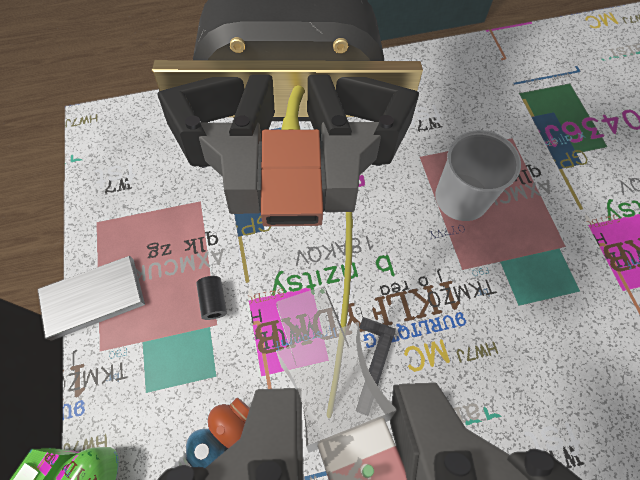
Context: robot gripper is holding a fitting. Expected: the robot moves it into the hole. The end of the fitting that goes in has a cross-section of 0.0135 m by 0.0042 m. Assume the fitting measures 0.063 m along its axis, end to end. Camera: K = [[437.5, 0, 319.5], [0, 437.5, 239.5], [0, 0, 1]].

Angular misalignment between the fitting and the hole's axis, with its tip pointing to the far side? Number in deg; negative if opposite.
10.3
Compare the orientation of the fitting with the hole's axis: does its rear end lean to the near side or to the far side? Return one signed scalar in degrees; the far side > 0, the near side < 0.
-10.3
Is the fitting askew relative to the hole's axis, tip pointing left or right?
Left
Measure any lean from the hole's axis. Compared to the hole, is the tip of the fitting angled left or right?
Left.
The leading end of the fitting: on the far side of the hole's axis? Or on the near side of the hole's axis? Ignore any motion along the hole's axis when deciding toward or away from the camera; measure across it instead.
Near side
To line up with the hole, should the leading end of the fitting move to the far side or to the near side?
Far side
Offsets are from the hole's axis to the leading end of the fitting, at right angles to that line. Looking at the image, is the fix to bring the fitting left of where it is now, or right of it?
The fix is to bring it left.
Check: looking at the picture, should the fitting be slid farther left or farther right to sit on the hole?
Farther left
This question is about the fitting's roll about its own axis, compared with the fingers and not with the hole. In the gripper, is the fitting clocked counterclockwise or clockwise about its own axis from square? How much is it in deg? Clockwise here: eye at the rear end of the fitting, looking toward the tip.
3.3 deg counterclockwise
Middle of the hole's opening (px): (292, 220)
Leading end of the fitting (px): (300, 296)
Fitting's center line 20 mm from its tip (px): (327, 369)
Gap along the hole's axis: 24 mm
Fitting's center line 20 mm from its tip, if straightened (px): (302, 376)
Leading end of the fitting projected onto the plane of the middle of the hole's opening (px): (298, 213)
